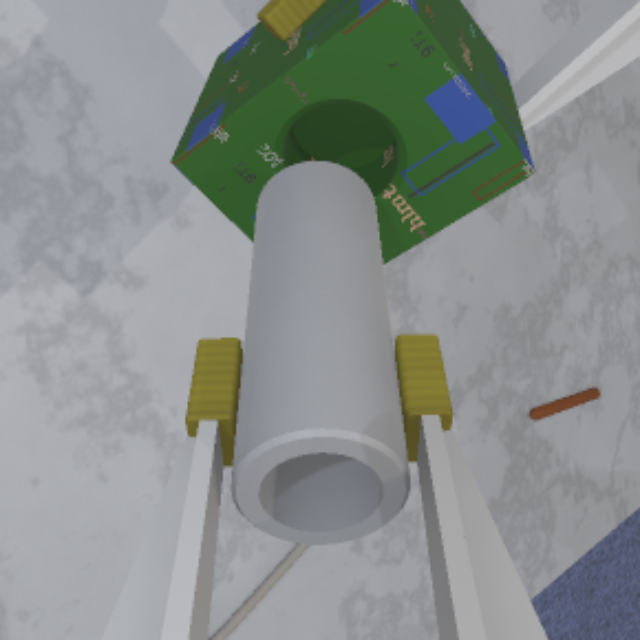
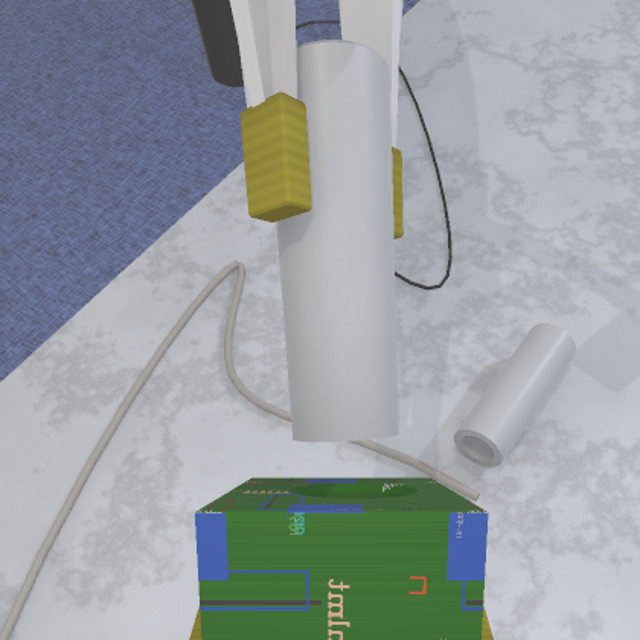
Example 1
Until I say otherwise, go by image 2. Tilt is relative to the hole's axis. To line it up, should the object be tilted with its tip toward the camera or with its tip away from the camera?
Tilt it 3.9° with its tip toward the camera.

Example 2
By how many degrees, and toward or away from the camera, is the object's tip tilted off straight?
3.9 degrees, away from the camera.

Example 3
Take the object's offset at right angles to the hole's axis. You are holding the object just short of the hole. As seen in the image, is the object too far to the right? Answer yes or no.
No

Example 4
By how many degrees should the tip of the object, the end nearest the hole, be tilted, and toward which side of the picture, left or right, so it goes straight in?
3.0° to the left

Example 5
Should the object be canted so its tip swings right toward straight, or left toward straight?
Left

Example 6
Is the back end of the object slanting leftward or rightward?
It slants leftward.

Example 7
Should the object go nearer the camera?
Yes

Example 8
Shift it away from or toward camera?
Toward

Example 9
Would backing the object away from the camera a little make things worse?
Yes
